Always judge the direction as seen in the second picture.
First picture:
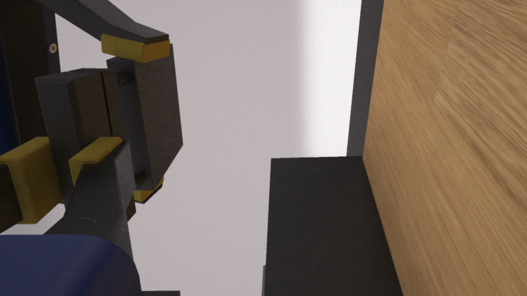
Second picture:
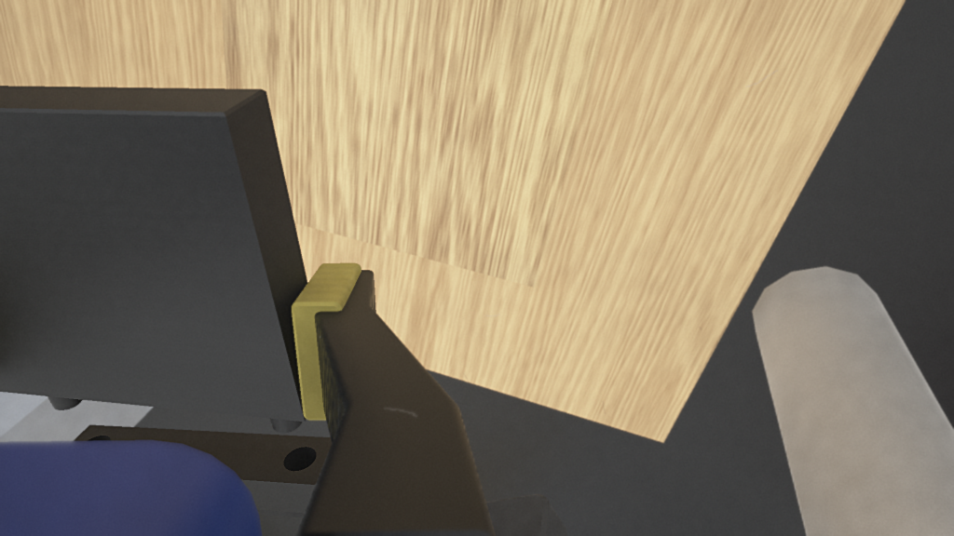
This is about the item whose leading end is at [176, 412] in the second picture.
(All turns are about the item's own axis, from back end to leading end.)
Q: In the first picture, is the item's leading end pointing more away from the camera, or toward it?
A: Toward
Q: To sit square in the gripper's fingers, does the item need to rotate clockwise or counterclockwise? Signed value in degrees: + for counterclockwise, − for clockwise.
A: 10
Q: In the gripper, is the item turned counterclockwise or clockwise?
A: Clockwise
